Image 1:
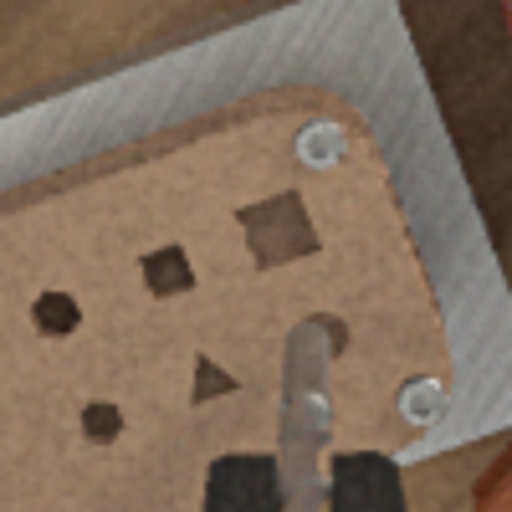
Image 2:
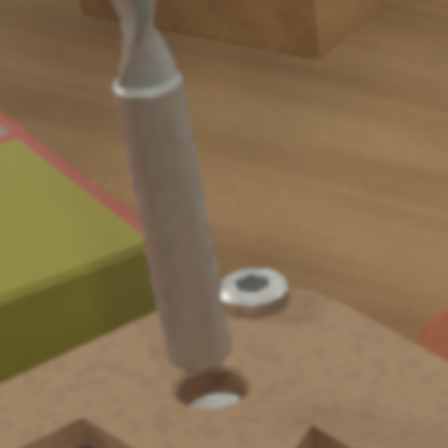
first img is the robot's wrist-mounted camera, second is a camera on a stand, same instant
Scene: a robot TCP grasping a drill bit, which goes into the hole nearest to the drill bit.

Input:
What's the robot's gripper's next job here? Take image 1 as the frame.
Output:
Swing the drill bit's rear end 3° farther from the camera, pivoting on its leading end. Shift the drill bit 1.7 mm right and 1.0 mm farther from the camera. Then push it straight in.
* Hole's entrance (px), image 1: [321, 339]
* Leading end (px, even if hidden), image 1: [307, 342]
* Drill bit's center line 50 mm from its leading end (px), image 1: [303, 505]
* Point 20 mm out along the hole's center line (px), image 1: [322, 400]
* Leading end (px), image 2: [200, 357]
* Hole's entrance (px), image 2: [212, 386]
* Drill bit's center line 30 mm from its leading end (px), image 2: [140, 43]
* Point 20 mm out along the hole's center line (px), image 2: [184, 182]
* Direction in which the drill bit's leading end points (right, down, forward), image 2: [0.04, 0.83, 0.56]
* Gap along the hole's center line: 4.2 mm
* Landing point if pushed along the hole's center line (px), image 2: [206, 399]
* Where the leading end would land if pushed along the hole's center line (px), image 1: [307, 331]
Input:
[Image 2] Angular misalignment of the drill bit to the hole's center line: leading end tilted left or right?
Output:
Right
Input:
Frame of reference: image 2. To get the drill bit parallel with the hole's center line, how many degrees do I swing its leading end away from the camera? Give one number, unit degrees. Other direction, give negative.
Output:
-1
